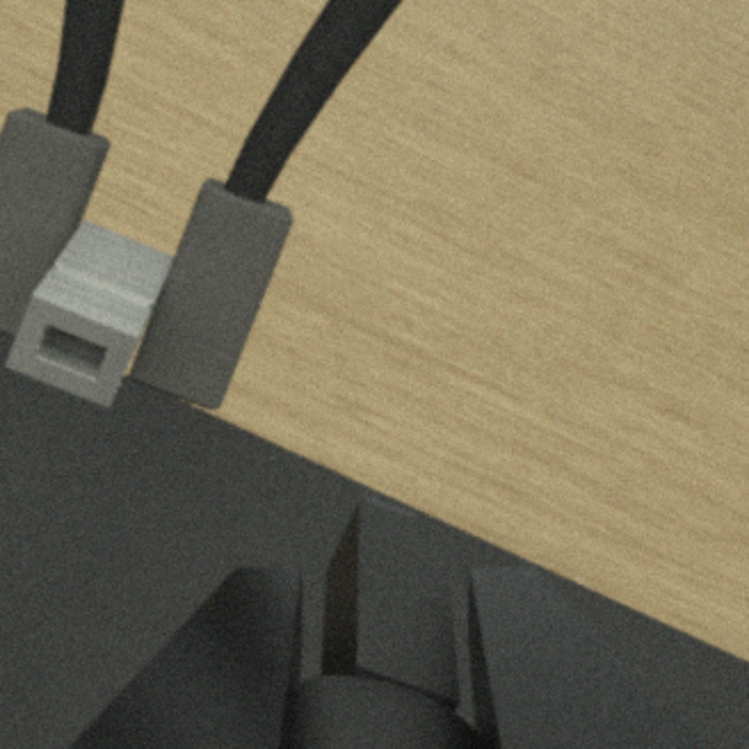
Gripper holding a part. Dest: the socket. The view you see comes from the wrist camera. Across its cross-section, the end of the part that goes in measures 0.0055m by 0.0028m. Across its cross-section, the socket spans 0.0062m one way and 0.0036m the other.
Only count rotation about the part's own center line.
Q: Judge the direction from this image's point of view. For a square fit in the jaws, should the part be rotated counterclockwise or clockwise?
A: Counterclockwise
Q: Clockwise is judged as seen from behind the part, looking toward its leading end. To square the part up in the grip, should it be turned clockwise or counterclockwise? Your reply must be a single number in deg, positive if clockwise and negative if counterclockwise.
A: -23
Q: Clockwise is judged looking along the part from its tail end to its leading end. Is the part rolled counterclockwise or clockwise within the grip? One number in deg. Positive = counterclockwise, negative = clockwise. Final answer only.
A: -23
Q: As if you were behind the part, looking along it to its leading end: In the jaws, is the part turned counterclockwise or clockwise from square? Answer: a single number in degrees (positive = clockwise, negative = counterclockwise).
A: 23
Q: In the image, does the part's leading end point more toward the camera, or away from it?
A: Away
